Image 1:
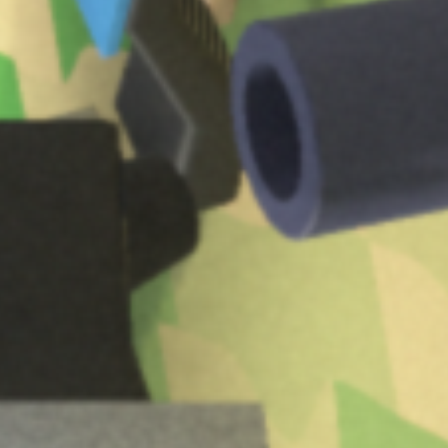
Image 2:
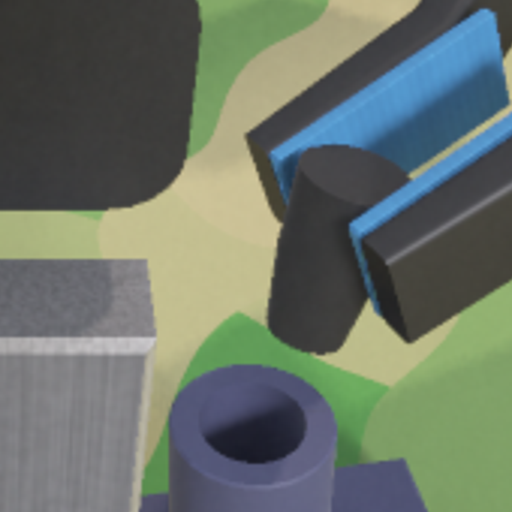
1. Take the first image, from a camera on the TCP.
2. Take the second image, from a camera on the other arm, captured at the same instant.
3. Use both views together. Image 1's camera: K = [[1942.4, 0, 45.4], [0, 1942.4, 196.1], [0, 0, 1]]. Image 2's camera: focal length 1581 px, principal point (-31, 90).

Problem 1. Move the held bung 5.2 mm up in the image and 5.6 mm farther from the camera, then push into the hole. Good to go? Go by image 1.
Not yet. Swing the held bung's rear end 10° up in the image and 12° farther from the camera, pivoting on its leading end. Then make that move, and slide it straight in.
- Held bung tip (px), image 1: (167, 205)
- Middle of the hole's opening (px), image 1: (272, 131)
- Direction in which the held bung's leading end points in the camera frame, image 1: [0.84, -0.34, 0.43]
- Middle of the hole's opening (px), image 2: (252, 422)
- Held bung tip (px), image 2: (305, 329)
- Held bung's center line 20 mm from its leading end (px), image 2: (347, 203)
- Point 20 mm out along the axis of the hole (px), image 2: (256, 315)
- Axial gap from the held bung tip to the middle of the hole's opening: 14.0 mm
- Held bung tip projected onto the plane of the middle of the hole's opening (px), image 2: (300, 402)
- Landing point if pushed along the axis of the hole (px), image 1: (302, 178)

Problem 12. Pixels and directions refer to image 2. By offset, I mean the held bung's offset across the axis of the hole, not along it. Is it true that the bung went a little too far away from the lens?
Yes
